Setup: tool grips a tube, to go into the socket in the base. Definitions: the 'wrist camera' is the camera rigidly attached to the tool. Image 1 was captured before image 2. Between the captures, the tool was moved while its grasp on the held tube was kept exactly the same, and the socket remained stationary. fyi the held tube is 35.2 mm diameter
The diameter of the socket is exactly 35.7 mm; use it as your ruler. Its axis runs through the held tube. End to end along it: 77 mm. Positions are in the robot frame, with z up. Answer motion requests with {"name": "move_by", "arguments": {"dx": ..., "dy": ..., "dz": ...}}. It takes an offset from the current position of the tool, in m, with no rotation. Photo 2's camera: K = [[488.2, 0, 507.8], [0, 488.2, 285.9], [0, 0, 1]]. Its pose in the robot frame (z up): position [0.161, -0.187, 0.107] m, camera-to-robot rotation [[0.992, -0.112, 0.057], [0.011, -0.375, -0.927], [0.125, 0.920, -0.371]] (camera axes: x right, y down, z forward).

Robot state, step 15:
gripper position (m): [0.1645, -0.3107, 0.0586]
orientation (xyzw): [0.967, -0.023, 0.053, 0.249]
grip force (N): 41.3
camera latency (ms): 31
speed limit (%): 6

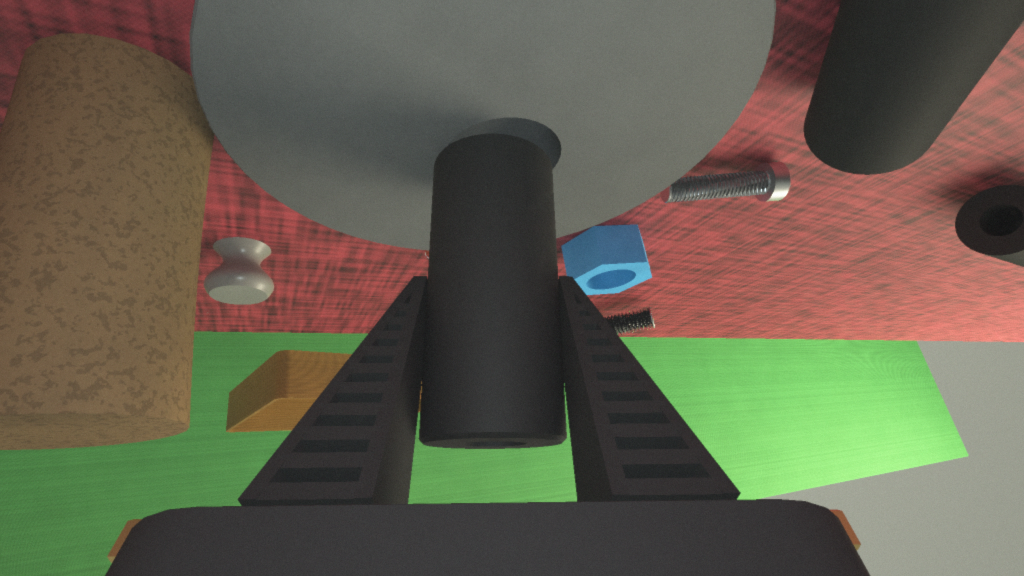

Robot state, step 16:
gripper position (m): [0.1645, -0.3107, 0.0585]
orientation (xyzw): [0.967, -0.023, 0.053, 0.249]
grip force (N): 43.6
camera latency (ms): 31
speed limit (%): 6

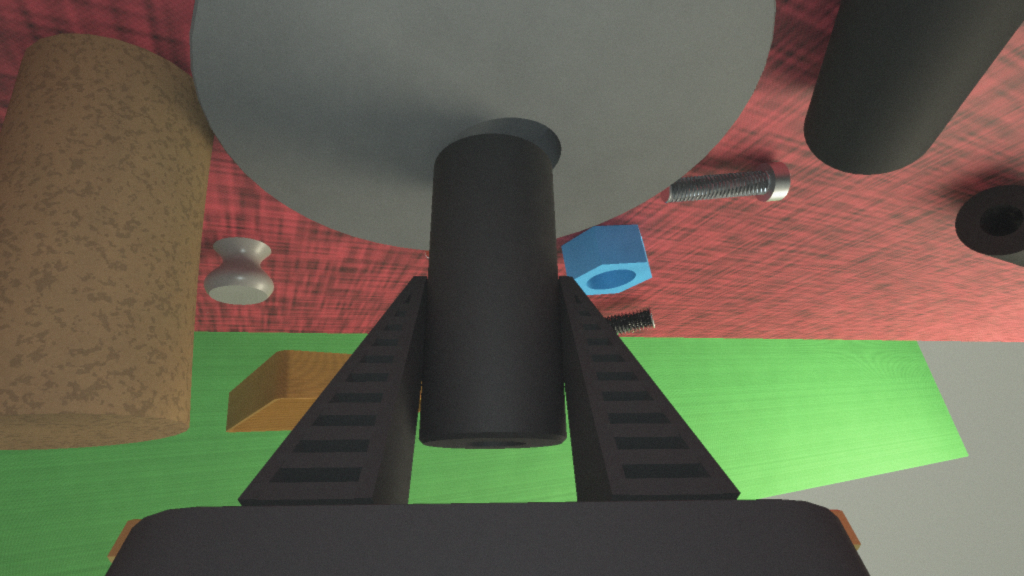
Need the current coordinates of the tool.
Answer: [0.1645, -0.3107, 0.0585]

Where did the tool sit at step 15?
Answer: [0.1645, -0.3107, 0.0586]

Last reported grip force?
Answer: 43.6 N

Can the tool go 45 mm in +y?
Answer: {"name": "move_by", "arguments": {"dx": 0.0000, "dy": 0.0450, "dz": 0.0000}}
